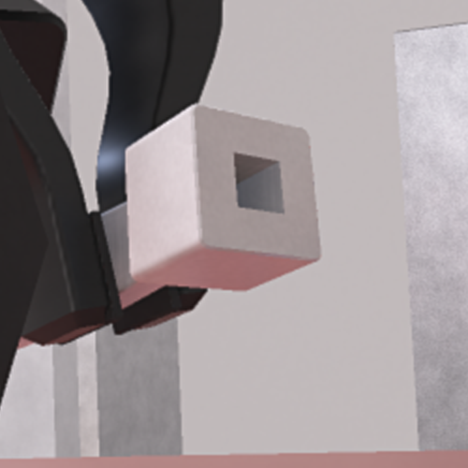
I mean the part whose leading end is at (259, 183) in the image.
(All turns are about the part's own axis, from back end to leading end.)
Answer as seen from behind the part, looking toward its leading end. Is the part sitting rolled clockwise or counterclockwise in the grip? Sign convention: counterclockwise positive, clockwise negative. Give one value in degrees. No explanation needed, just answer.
11

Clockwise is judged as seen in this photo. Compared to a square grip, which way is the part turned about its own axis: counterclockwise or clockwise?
Clockwise

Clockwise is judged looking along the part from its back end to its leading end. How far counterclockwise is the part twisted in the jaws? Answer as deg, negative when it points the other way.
11
